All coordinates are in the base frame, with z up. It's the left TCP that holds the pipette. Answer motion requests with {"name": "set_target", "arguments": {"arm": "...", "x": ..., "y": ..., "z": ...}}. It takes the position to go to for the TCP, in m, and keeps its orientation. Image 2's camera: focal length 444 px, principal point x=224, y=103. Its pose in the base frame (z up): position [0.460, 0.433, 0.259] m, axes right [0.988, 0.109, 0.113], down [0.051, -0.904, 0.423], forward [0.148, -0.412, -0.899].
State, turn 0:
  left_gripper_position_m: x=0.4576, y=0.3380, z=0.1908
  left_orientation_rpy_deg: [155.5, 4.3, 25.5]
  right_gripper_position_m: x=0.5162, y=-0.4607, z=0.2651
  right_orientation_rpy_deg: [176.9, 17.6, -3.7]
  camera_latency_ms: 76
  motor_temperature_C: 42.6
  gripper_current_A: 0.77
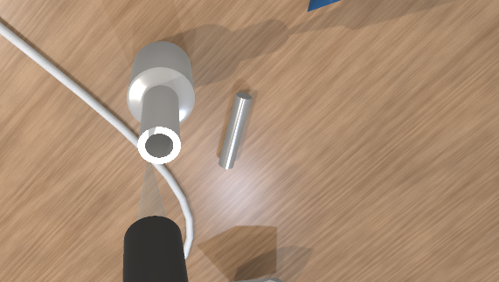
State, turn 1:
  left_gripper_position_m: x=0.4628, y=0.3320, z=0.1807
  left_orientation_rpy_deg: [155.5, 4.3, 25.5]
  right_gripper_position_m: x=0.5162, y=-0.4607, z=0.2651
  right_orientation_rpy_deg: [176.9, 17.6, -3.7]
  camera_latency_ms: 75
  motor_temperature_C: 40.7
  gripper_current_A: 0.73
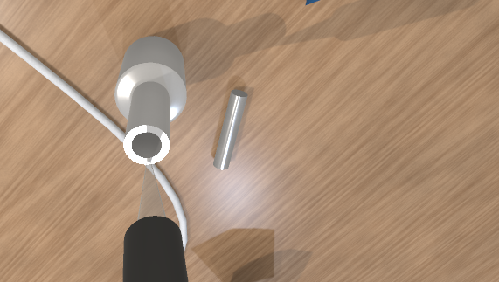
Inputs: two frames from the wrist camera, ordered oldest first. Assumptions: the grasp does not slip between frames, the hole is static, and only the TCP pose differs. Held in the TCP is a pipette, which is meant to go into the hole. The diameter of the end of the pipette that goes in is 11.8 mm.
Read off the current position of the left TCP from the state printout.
x=0.4628, y=0.3320, z=0.1807
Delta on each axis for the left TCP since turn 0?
x=0.0052, y=-0.0060, z=-0.0101
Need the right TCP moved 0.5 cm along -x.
{"name": "set_target", "arguments": {"arm": "right", "x": 0.5112, "y": -0.4607, "z": 0.2651}}
